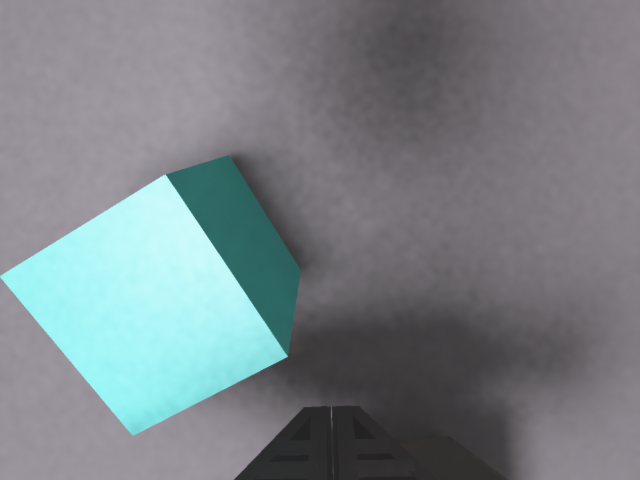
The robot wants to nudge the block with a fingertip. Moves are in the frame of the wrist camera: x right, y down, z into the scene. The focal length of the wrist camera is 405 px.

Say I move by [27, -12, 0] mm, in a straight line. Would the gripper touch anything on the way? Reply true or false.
false

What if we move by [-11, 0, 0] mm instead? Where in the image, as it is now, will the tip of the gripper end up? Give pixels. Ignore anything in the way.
[280, 416]

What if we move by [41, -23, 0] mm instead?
[516, 312]

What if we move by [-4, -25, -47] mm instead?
[307, 373]
